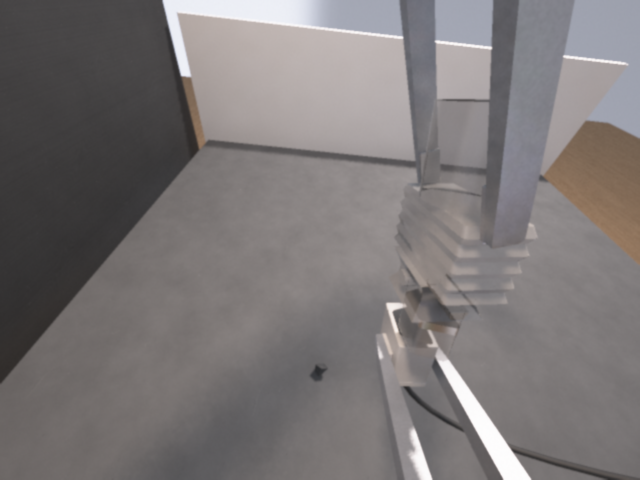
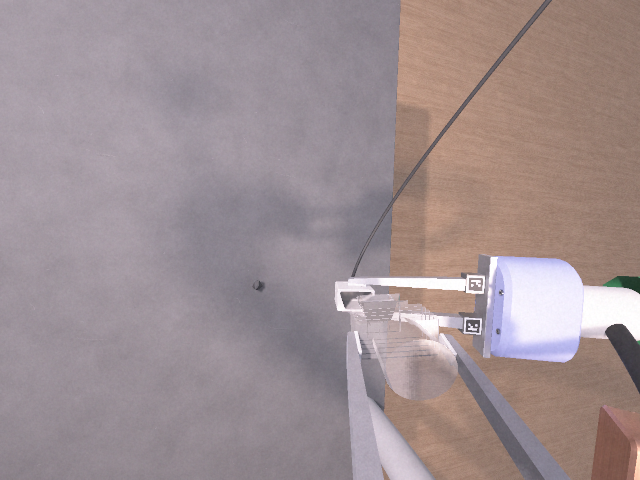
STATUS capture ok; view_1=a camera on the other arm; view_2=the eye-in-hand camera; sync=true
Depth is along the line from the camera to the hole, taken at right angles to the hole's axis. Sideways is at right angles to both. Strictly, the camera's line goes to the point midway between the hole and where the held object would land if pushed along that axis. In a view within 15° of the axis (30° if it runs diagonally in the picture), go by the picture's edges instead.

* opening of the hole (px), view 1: (409, 322)
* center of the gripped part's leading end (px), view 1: (418, 338)
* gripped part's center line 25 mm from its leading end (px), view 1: (429, 301)
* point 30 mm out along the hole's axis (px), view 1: (420, 281)
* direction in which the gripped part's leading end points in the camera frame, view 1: [-0.03, 0.89, 0.46]
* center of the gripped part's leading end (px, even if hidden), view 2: (373, 303)
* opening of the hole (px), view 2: (356, 300)
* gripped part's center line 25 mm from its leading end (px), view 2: (379, 312)
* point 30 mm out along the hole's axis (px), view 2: (361, 311)
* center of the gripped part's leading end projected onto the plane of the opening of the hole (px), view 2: (372, 301)
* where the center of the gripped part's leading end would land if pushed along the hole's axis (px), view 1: (417, 343)

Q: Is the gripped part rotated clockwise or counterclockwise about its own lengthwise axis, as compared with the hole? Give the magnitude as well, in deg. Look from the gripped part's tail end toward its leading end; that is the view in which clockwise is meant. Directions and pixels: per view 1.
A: 5° counterclockwise

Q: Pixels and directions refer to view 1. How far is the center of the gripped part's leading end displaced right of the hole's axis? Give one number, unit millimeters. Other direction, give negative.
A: 6.3

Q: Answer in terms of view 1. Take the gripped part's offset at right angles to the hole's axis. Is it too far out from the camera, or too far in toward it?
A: Too far in toward the camera, 13.7 mm.

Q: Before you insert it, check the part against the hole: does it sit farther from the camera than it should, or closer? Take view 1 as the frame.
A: Closer
